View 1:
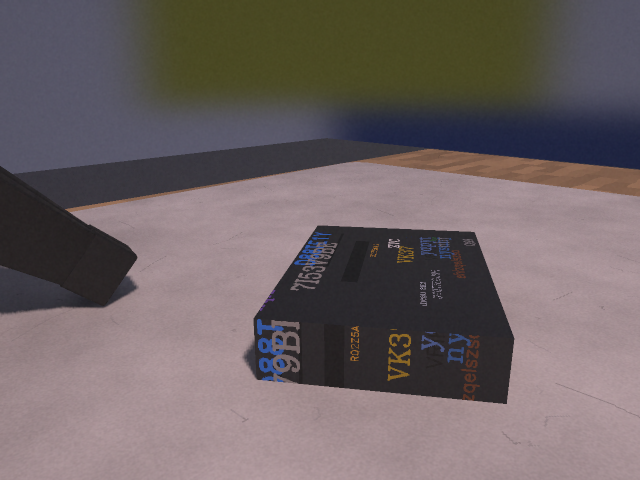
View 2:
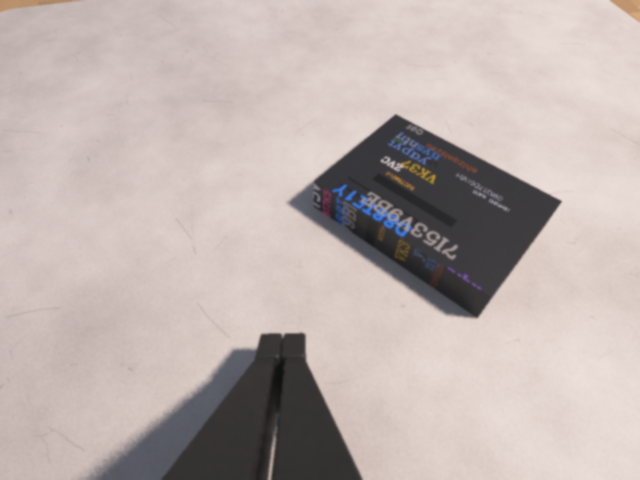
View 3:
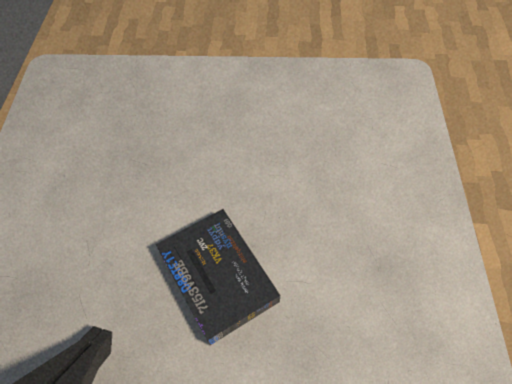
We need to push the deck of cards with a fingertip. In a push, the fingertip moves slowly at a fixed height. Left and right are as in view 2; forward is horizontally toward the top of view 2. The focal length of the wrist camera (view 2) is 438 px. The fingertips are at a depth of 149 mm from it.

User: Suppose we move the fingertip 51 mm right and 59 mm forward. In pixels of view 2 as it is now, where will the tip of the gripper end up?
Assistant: (411, 222)

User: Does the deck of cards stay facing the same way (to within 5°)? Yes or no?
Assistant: Yes

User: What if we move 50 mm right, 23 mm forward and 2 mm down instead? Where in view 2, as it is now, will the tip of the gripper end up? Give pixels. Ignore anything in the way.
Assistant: (420, 303)

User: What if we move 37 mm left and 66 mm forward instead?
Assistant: (204, 209)

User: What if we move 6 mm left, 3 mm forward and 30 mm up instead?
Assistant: (257, 312)

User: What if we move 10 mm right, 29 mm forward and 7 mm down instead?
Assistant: (313, 294)
